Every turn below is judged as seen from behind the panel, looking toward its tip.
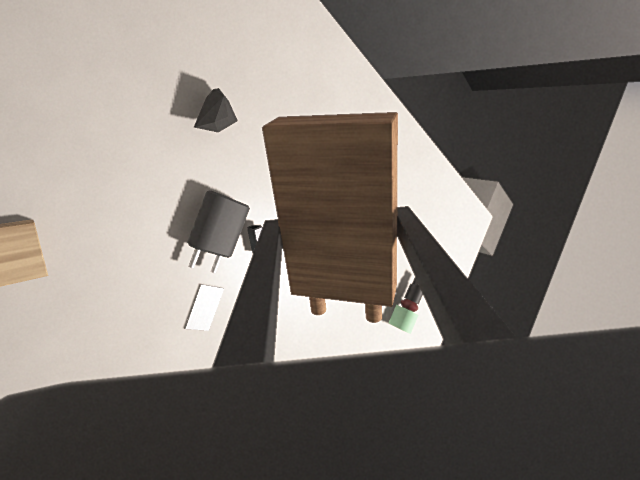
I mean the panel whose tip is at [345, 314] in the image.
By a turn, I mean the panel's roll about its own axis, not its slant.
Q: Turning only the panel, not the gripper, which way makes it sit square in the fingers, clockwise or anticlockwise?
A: anticlockwise
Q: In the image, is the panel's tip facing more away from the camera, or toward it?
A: away
